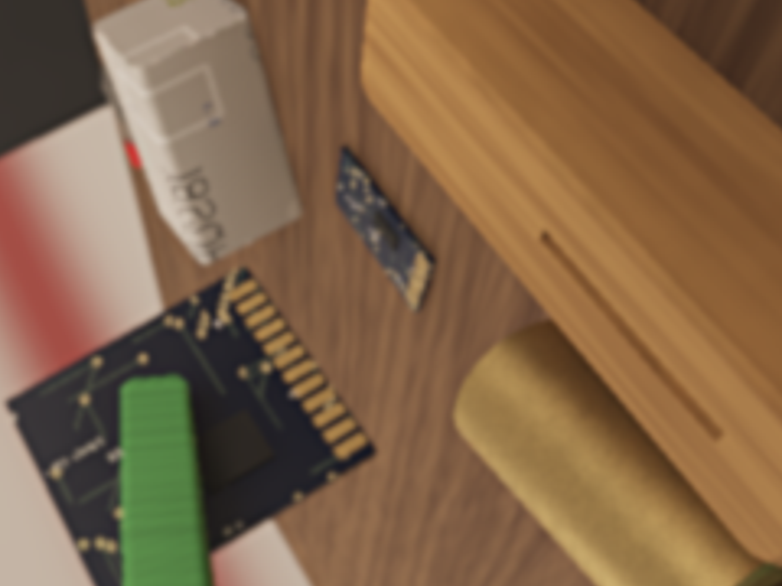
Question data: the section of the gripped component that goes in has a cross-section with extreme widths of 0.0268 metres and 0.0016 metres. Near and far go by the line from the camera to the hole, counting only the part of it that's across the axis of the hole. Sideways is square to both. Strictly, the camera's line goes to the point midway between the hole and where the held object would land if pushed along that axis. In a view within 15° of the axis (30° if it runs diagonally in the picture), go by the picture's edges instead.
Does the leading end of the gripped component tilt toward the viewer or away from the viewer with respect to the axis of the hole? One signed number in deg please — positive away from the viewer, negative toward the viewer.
0.0

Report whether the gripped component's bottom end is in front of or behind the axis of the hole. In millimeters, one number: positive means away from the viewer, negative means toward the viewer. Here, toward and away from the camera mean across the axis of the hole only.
2.6

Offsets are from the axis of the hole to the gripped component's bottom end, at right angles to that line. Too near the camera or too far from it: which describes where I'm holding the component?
Too far from it.

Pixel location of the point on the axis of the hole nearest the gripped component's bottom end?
(378, 466)

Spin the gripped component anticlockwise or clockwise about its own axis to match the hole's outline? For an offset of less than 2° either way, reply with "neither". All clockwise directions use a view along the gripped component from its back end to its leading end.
neither

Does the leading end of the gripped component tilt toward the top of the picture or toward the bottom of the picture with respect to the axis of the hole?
Up

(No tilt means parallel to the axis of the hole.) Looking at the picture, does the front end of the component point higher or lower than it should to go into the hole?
higher

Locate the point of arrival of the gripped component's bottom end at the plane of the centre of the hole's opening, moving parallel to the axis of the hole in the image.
(542, 228)

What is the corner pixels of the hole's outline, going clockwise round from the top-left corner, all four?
(543, 228), (725, 433), (715, 443), (538, 240)

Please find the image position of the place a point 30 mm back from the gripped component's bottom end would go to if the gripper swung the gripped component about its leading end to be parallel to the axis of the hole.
(79, 476)

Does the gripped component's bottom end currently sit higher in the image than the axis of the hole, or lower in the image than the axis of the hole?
Higher

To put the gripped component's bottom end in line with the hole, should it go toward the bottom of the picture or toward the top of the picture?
Down

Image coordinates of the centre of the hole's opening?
(624, 329)

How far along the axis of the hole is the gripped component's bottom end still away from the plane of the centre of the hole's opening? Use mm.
32.8 mm

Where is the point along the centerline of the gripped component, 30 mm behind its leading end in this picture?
(83, 485)

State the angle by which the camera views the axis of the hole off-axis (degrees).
64.2°

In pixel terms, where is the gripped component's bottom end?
(307, 354)

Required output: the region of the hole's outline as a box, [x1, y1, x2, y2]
[538, 228, 725, 443]

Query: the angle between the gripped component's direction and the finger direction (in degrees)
64.5°
